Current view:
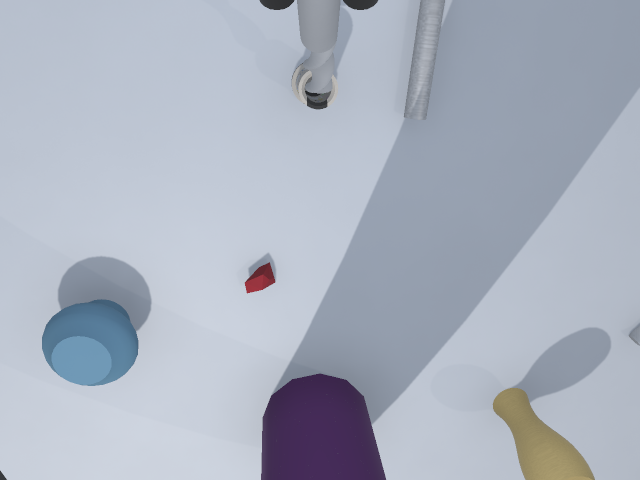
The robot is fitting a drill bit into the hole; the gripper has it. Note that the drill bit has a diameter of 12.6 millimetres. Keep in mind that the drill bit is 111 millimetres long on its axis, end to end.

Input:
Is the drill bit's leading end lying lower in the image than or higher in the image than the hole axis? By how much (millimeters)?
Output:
1.8 mm higher
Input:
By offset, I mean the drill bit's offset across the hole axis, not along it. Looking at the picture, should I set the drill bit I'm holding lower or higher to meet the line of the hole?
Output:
lower
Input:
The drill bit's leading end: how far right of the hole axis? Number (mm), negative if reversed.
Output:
-0.8
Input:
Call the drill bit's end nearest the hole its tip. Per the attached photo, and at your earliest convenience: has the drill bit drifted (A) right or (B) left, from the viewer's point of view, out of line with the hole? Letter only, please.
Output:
B
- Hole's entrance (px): (318, 89)
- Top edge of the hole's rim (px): (318, 74)
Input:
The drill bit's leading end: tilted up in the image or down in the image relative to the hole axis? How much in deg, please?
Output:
21 degrees down
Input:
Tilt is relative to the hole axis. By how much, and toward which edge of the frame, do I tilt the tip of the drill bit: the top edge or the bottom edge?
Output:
21° toward the top edge
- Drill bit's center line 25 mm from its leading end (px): (318, 69)
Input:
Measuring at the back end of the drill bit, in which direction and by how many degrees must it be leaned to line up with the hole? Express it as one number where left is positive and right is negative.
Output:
-5°
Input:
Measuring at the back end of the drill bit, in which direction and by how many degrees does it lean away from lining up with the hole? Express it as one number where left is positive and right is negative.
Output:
+5°
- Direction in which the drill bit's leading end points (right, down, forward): [0.00, 0.00, 1.00]
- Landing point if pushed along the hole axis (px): (316, 85)
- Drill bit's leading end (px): (318, 87)
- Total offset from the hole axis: 1.9 mm
